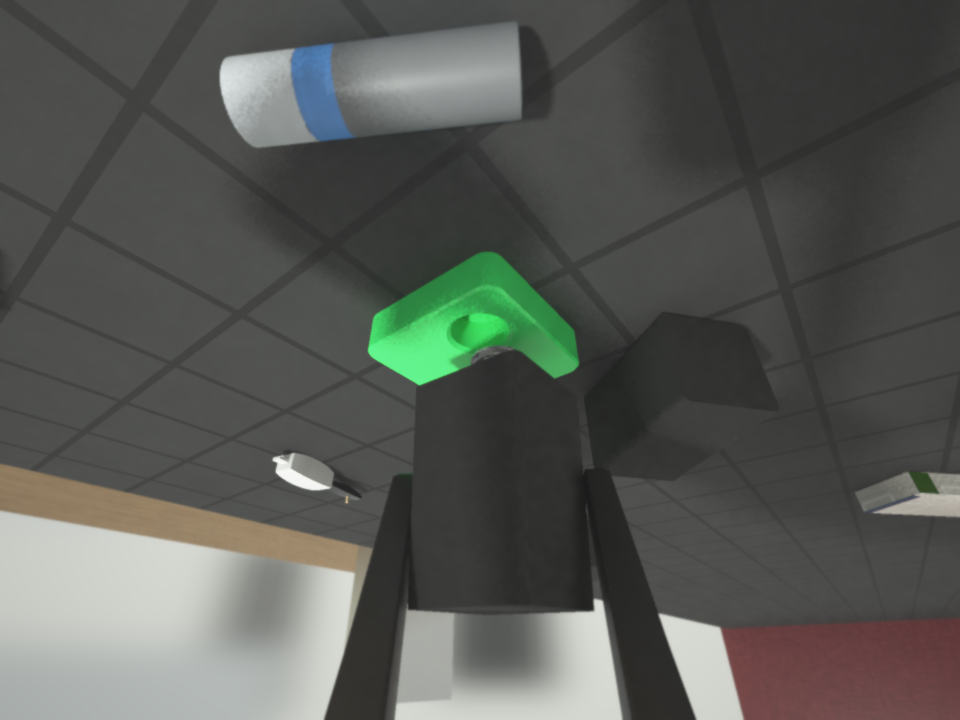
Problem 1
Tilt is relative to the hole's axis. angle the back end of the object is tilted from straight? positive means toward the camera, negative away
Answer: -3°
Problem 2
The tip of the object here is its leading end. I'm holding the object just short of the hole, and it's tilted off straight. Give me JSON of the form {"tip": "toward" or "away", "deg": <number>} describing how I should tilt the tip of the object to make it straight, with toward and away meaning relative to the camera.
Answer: {"tip": "away", "deg": 3}
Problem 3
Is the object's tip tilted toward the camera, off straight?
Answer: Yes.
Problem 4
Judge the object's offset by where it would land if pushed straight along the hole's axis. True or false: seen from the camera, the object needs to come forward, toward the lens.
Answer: True
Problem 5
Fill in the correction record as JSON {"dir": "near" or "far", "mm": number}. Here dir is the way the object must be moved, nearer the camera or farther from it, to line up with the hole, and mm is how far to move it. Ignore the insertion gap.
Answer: {"dir": "near", "mm": 6.2}
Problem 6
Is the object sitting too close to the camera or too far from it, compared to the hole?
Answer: Too far
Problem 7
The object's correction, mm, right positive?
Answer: -5.0 mm
